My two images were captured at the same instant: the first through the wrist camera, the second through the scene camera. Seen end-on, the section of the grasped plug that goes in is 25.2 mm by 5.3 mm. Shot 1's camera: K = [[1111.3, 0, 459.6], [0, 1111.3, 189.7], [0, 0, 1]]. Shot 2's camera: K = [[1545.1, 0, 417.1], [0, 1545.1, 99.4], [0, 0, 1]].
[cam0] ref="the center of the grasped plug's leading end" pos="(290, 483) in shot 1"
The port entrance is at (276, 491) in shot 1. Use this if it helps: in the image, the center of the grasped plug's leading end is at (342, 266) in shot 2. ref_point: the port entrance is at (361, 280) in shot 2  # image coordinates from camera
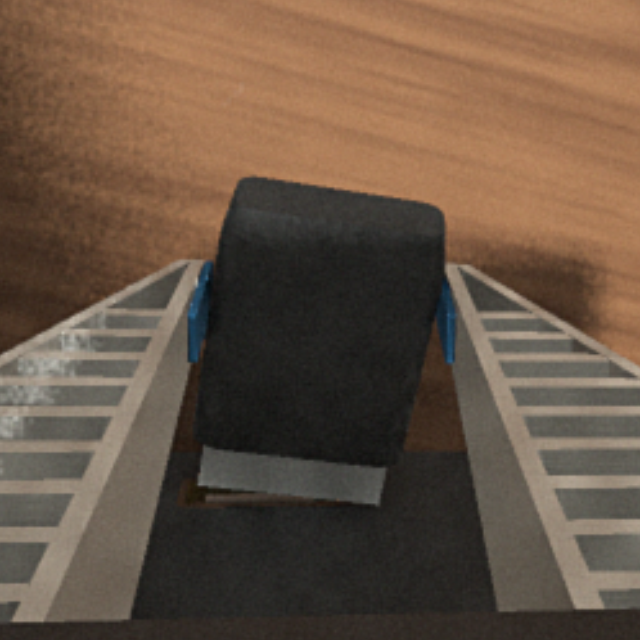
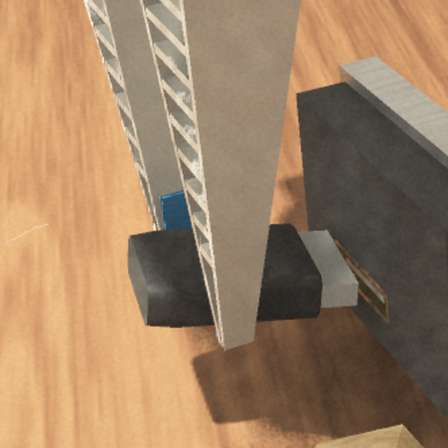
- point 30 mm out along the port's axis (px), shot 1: (278, 298)
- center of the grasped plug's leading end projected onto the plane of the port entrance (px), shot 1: (289, 504)
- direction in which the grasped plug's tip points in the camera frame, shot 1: [-0.21, 0.89, 0.40]

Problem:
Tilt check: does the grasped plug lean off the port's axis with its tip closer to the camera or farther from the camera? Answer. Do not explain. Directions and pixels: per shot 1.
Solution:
farther

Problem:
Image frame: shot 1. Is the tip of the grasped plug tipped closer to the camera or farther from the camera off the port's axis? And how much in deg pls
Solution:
10° farther
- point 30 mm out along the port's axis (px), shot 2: (232, 319)
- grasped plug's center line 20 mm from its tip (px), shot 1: (312, 367)
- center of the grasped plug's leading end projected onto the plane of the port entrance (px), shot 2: (356, 262)
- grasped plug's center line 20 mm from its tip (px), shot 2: (252, 272)

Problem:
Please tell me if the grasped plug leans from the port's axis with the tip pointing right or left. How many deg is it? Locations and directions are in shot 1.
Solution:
8° left

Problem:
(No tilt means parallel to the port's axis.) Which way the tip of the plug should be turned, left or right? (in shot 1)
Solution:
It should be turned to the right.

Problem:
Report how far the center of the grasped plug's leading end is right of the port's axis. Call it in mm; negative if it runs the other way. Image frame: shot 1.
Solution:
1.9
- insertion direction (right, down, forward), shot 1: [-0.05, 0.96, 0.27]
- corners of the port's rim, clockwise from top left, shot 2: (336, 243), (385, 296), (387, 319), (338, 266)

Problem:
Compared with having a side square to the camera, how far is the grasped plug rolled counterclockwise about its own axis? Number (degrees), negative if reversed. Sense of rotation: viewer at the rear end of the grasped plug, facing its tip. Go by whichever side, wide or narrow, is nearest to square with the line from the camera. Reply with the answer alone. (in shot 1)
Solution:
4
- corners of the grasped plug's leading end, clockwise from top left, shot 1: (202, 461), (377, 481), (378, 506), (197, 486)
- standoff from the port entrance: 3.3 mm

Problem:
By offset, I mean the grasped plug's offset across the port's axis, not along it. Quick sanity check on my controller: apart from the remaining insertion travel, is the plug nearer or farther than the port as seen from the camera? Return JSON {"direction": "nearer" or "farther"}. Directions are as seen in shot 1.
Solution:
{"direction": "nearer"}
